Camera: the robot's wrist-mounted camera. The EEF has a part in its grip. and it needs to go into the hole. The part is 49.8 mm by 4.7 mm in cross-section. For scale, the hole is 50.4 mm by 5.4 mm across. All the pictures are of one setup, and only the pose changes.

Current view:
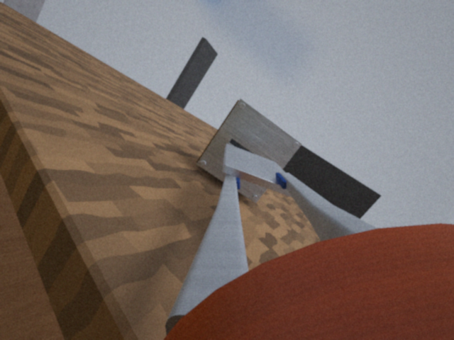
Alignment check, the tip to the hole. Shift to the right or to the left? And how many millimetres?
2 mm right
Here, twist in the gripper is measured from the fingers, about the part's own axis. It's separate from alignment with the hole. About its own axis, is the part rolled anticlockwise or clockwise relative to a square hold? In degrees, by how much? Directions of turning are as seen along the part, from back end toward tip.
22° clockwise
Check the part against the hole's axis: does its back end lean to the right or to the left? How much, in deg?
0°
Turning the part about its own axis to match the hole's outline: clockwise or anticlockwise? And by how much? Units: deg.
14° clockwise

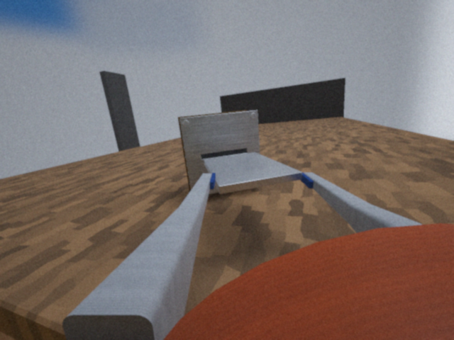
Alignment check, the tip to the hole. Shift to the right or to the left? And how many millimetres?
0 mm
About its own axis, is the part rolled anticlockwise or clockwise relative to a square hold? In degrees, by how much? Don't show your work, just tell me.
5° anticlockwise
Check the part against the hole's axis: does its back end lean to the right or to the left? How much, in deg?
0°
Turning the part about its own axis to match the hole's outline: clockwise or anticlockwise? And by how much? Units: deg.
0°

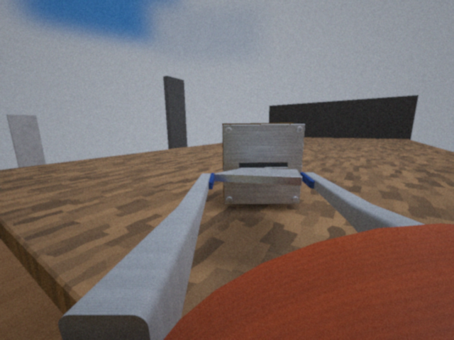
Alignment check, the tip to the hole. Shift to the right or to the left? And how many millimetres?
2 mm left
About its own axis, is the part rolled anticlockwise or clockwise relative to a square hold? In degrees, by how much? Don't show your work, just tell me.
1° clockwise
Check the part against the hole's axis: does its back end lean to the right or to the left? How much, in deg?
17° left
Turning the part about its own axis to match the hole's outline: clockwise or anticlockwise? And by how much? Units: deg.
0°

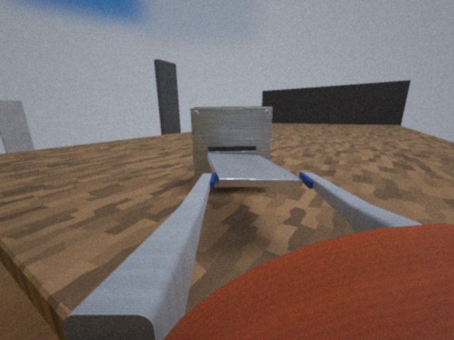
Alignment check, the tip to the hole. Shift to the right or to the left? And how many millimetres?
1 mm left
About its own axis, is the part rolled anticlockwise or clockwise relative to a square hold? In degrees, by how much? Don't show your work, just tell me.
5° clockwise
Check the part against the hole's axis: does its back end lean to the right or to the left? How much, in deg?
9° right
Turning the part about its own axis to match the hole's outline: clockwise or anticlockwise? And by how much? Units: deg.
5° anticlockwise

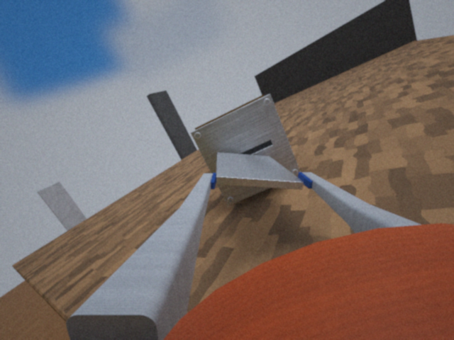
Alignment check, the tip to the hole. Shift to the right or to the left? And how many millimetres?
4 mm right
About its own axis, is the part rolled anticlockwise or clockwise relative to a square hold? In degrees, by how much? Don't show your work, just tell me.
5° clockwise
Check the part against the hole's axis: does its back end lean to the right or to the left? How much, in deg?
3° right
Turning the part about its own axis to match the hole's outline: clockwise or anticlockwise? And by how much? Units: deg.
30° anticlockwise

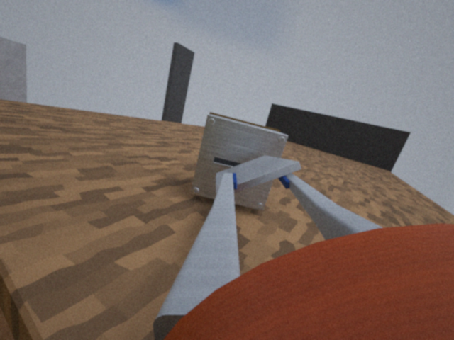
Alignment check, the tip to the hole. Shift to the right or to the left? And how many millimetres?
3 mm left
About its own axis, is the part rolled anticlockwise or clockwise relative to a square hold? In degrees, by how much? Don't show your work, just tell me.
19° anticlockwise
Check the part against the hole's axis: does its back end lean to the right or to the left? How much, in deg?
3° right
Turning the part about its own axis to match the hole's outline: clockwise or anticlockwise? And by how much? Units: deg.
34° clockwise

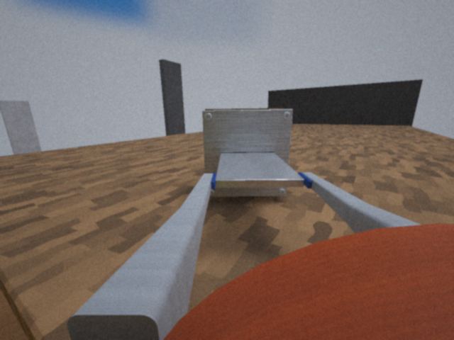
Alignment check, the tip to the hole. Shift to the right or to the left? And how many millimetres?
0 mm
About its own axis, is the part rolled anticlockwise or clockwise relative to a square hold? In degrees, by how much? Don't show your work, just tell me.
0°
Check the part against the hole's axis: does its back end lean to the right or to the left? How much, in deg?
0°
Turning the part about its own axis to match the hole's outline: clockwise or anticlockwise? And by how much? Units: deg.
0°
